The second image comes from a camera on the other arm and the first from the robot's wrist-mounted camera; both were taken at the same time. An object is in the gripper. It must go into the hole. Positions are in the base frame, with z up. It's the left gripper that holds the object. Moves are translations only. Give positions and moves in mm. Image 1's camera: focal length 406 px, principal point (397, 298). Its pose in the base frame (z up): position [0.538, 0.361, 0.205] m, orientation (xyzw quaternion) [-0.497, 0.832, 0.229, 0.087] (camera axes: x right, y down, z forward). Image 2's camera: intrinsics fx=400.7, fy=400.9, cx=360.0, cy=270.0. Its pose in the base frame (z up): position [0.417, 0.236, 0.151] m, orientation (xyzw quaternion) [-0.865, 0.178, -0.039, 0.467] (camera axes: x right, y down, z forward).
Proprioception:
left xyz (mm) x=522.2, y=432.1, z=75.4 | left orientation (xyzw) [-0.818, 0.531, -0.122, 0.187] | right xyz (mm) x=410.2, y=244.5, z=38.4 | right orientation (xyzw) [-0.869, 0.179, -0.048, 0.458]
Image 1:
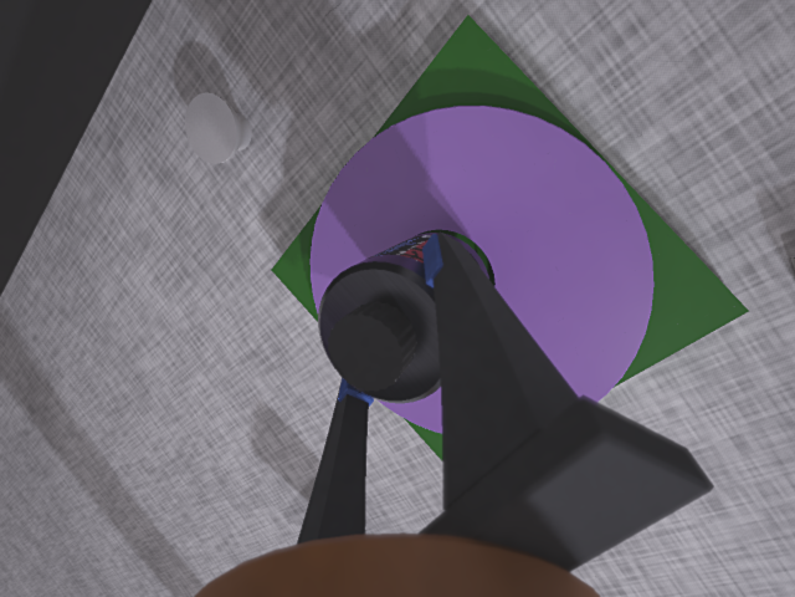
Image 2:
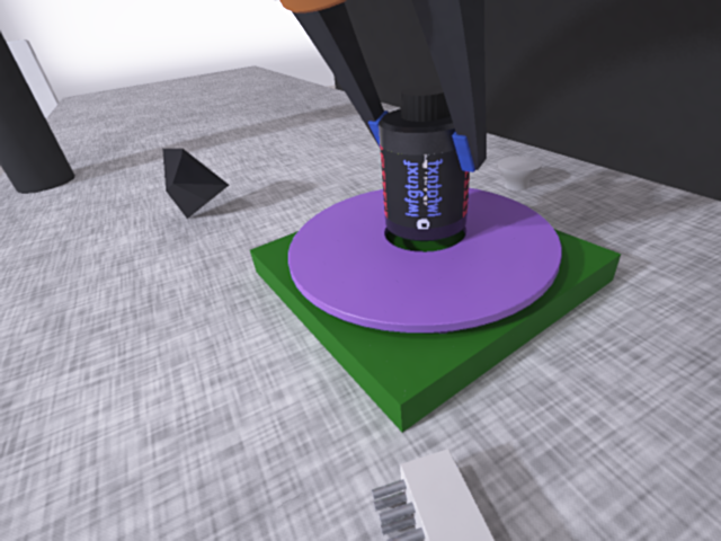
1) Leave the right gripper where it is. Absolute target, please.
x=410.2, y=244.5, z=38.4
